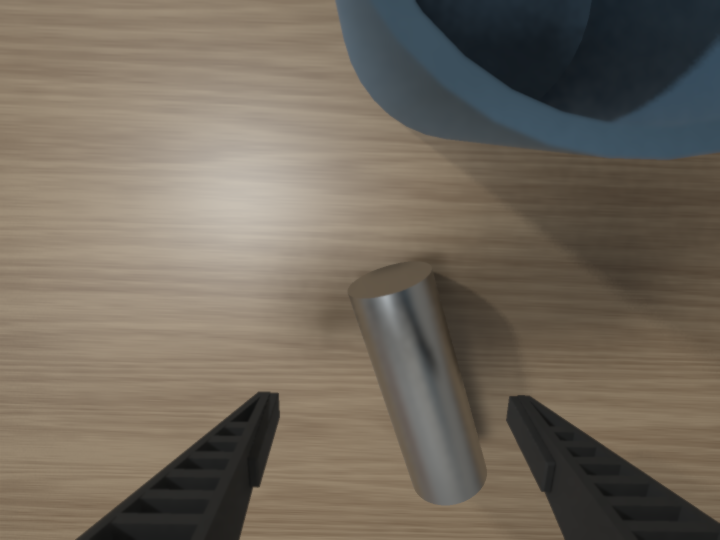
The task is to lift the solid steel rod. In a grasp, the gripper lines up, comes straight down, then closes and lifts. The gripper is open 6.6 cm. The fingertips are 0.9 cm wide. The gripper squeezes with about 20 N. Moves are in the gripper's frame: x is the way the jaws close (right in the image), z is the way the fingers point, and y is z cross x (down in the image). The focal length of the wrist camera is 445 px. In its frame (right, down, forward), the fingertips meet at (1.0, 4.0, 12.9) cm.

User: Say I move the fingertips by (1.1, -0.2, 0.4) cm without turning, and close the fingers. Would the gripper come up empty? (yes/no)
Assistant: yes
